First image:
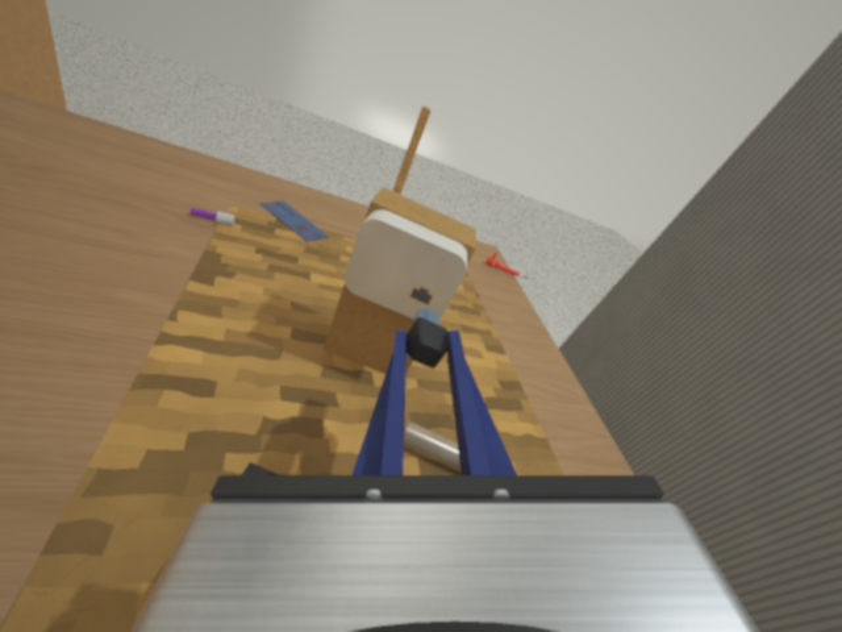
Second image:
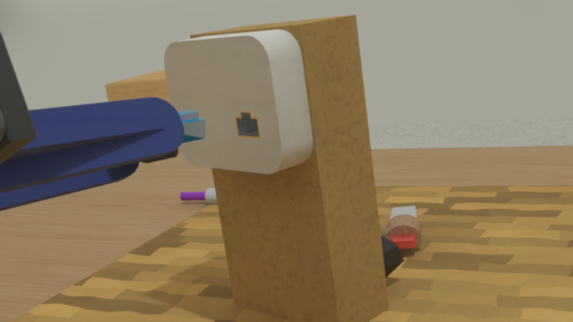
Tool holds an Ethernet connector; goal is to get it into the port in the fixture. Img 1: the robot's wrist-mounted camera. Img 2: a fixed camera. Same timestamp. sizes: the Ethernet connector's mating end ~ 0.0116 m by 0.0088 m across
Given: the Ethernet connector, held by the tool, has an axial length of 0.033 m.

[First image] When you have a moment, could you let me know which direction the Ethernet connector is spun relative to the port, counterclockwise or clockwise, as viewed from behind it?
Clockwise
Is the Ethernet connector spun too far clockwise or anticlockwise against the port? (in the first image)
clockwise
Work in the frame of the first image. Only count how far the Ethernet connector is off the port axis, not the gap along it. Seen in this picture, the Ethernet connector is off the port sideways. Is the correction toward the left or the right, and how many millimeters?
Toward the left, 5.2 mm
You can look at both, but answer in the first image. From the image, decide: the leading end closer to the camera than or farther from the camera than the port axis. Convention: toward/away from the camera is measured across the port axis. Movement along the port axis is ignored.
Closer
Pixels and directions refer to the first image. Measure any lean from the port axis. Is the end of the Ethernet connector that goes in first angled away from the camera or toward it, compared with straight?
away
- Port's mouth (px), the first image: (421, 296)
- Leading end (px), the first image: (425, 316)
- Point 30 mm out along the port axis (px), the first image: (413, 325)
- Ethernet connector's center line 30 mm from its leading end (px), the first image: (427, 352)
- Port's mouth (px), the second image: (247, 127)
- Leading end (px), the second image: (194, 126)
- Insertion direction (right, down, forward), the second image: [0.71, -0.25, 0.66]
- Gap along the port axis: 27.0 mm
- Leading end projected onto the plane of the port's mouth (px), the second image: (252, 110)
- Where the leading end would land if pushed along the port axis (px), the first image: (431, 290)
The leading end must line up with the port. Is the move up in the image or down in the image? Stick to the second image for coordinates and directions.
Down
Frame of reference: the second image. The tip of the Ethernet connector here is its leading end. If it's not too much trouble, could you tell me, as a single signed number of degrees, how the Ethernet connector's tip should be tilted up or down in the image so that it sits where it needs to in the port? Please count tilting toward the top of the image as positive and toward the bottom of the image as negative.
+3.8°
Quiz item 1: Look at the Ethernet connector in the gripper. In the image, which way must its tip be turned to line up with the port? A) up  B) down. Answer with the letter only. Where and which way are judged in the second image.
A
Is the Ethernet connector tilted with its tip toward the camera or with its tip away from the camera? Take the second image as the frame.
It's tilted 8.2° with its tip away from the camera.
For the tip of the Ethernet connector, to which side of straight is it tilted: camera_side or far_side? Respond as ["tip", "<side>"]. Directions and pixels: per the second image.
["tip", "far_side"]
